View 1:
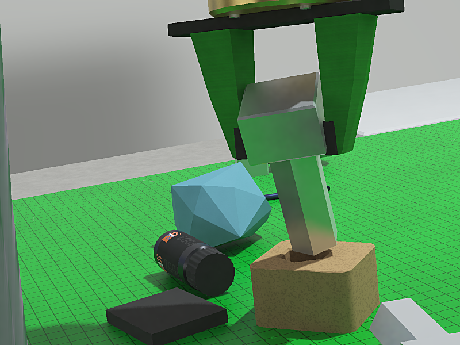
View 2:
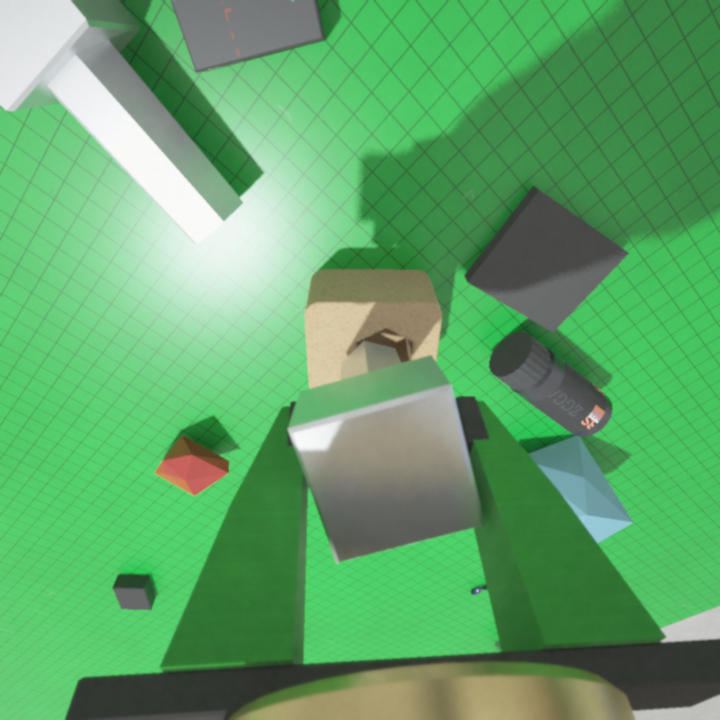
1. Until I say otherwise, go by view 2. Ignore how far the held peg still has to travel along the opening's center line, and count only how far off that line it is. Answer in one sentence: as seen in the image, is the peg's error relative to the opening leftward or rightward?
Its error is leftward.
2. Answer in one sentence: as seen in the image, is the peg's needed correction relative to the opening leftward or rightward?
Its needed correction is rightward.
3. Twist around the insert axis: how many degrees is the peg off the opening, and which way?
16°, counterclockwise
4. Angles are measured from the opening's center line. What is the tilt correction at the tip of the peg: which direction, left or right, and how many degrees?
Right, 2°
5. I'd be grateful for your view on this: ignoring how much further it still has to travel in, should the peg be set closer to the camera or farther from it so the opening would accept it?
closer
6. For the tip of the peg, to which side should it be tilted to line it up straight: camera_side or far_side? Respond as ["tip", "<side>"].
["tip", "camera_side"]
